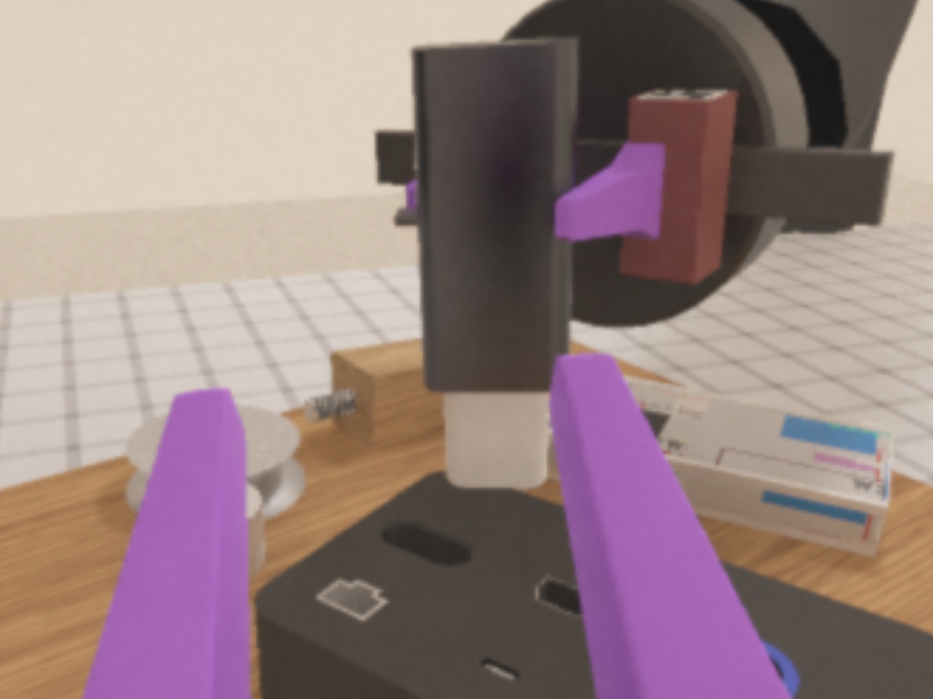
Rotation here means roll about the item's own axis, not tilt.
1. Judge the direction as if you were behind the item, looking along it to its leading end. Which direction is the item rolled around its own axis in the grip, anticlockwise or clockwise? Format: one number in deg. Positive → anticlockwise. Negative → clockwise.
29
